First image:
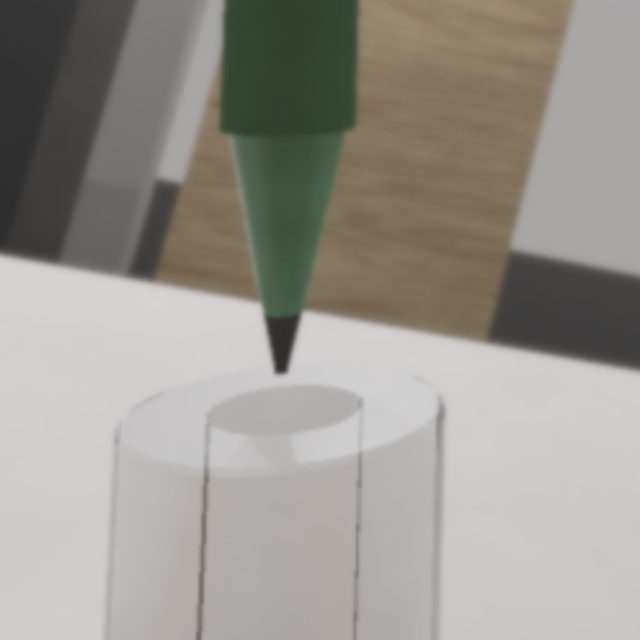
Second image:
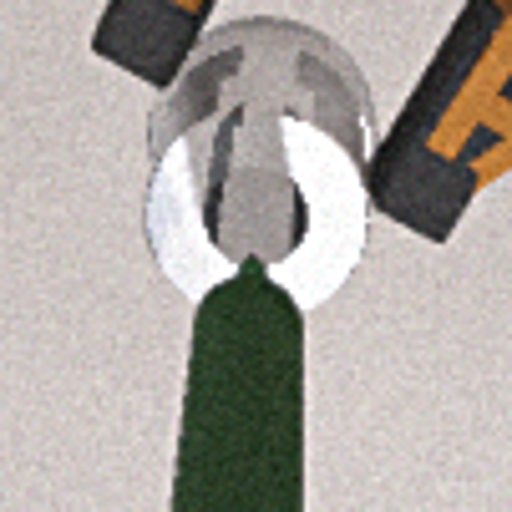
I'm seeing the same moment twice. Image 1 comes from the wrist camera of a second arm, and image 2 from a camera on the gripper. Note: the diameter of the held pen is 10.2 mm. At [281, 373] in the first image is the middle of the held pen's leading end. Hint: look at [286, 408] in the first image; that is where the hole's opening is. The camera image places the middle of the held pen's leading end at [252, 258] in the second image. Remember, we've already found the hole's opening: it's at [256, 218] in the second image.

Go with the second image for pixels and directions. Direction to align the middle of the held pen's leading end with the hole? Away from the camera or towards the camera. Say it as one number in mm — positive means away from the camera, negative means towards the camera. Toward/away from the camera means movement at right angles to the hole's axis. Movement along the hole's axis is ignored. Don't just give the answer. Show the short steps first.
The second image: leading end at [252, 258], hole at [256, 218]
The first image: leading end at [281, 373], hole at [286, 408]
Let g be the gap along the axis, d the offset away from the second image's camera, and s the offset to the right in the second image
s ≈ -0.1 mm
In the second image it looks 4.0 mm out along the axis: 0.34 g + 0.94 d = 4.0
In the first image it looks 2.4 mm out along the axis: 0.95 g + 0.3 d - 0.04 s = 2.4
Solving: g = 1.3 mm, d = 3.8 mm
Final answer: -3.8

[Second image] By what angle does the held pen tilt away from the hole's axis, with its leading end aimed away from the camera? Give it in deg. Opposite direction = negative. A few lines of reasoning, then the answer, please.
If it were straight, the held pen would be seen about 21° from end-on
It's seen about 20° from end-on
Its rear end leans 21 - 20 = 1° towards the camera, so its leading end points away from the camera
Final answer: 1
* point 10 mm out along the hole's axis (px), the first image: [291, 265]
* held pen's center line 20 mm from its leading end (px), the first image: [289, 103]
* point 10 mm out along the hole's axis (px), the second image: [253, 253]
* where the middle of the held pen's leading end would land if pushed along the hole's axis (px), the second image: [252, 253]
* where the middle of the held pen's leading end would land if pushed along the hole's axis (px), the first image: [280, 392]
